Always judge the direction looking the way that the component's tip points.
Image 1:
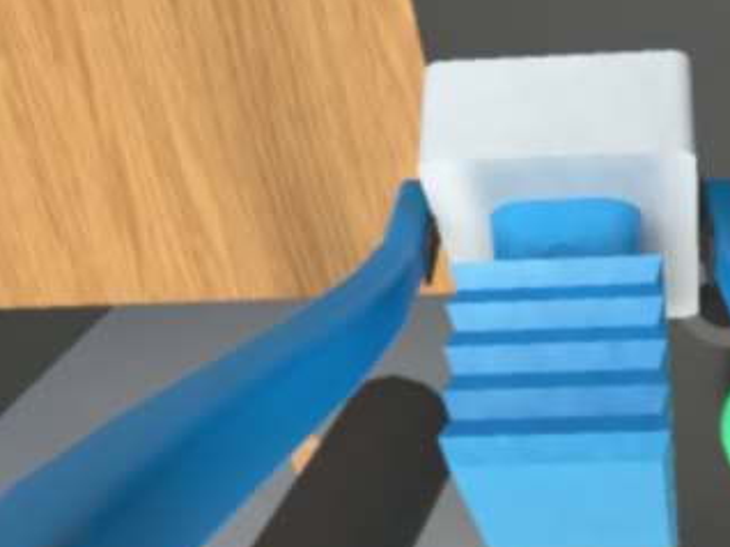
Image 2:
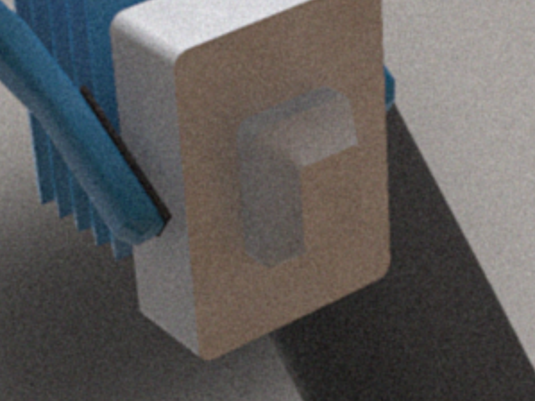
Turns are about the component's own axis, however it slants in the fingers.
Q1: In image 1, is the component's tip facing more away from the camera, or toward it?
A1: Away
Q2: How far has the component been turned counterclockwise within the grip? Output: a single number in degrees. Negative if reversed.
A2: 5
